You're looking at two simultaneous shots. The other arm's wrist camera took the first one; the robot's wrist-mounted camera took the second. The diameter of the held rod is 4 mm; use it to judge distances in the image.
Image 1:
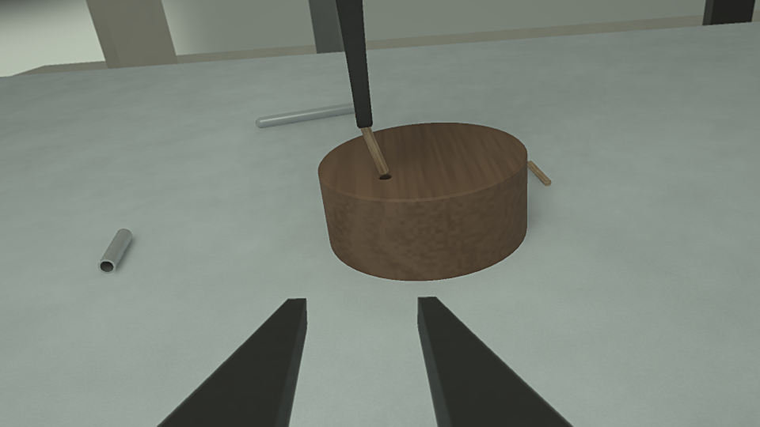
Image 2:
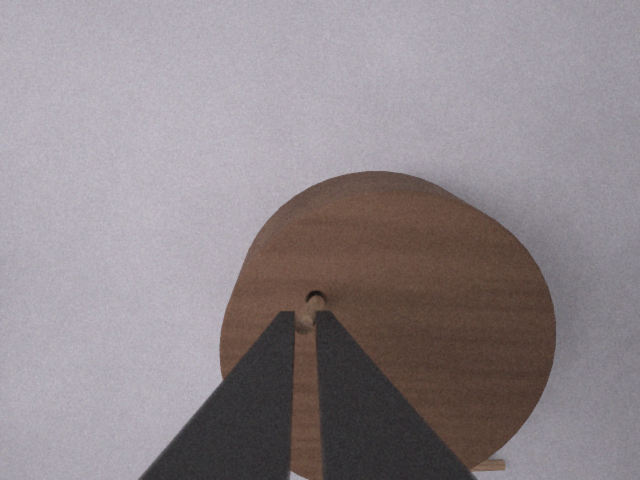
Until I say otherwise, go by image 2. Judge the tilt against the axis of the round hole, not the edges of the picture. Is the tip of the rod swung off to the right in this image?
Yes.
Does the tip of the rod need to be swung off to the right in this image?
No.
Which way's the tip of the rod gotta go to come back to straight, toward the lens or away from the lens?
Toward
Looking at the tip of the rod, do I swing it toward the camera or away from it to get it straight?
Toward
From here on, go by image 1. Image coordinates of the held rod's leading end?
(384, 171)
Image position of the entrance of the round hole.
(385, 177)
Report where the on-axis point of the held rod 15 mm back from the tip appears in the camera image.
(371, 142)
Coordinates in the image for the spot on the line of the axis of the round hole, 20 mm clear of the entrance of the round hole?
(379, 131)
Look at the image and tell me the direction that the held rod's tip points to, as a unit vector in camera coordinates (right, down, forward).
[0.35, 0.76, 0.54]
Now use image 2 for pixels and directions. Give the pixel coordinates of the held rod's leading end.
(316, 303)
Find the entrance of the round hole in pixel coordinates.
(316, 299)
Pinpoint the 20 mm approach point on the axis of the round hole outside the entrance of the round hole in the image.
(318, 335)
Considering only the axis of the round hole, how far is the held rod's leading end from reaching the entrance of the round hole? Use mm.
2.4 mm
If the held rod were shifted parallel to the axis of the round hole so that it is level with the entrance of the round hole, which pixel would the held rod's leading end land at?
(316, 299)
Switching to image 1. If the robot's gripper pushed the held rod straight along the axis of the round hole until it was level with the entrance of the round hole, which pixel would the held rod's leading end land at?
(384, 177)
